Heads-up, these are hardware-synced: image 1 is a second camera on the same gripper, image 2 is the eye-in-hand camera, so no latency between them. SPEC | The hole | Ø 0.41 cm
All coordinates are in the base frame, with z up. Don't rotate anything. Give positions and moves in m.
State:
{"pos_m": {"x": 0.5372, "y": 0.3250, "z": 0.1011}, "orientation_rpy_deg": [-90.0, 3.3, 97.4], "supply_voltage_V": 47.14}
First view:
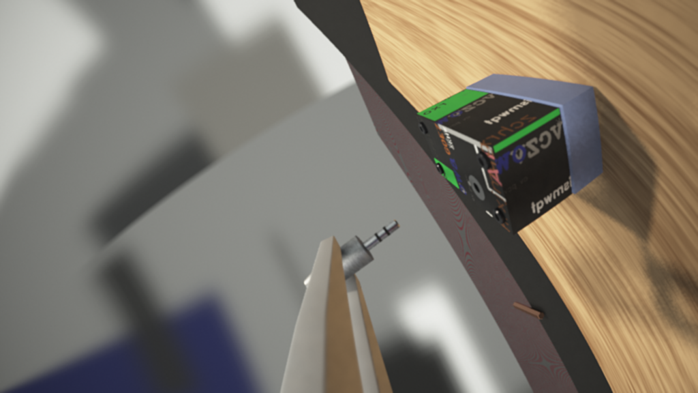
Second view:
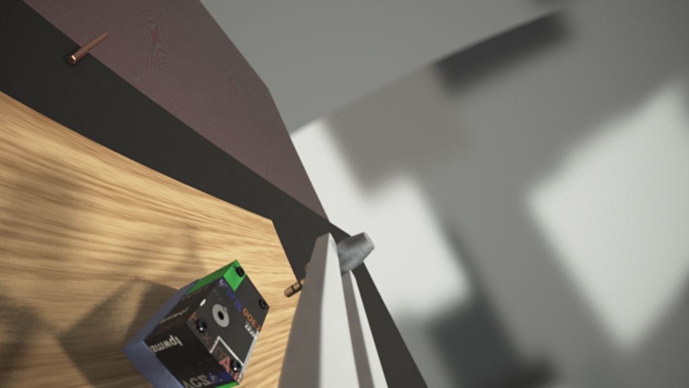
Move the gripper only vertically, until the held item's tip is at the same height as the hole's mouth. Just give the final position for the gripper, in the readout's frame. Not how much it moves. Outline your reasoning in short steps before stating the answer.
Now at {"x": 0.5372, "y": 0.3250, "z": 0.1011}
Move by {"x": 0.0000, "y": 0.0000, "z": -0.0307}
x: 0.5372 + 0.0000 = 0.5372
y: 0.3250 + 0.0000 = 0.3250
z: 0.1011 - 0.0307 = 0.0704
=> {"x": 0.5372, "y": 0.3250, "z": 0.0704}

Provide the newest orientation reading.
[-90.0, 3.3, 97.4]

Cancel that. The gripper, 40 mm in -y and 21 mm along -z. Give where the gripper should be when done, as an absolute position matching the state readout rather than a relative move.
{"x": 0.5372, "y": 0.2850, "z": 0.0801}
